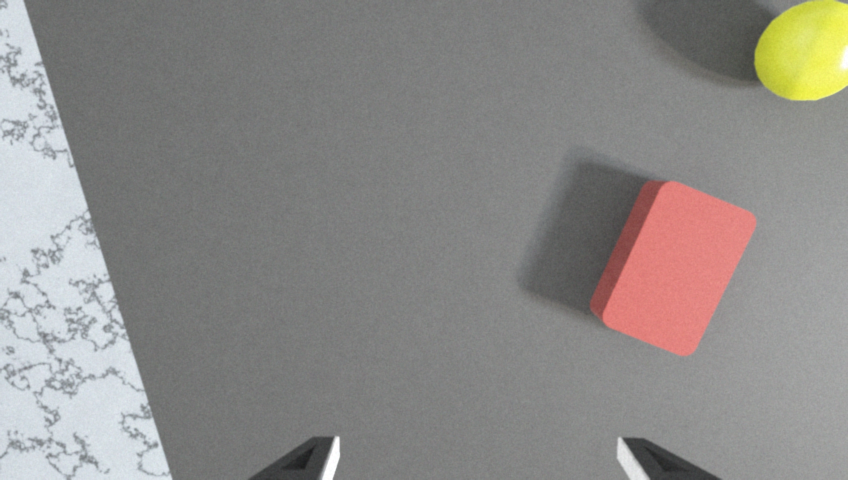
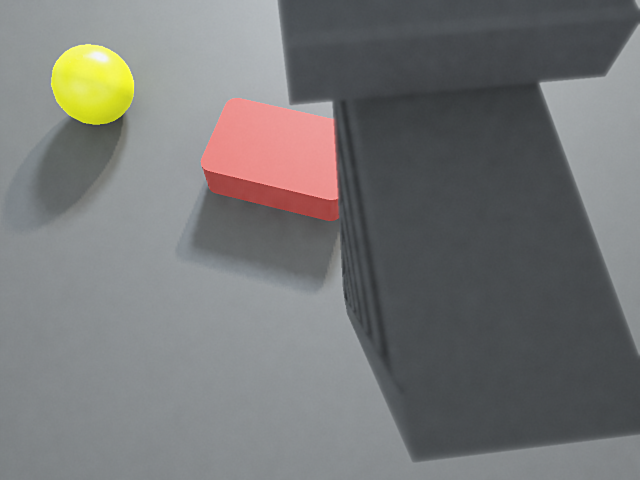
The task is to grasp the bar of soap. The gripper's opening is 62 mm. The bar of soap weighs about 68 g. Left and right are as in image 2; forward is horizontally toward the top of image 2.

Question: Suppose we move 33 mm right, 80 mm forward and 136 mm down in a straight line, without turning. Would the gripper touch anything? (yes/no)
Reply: no
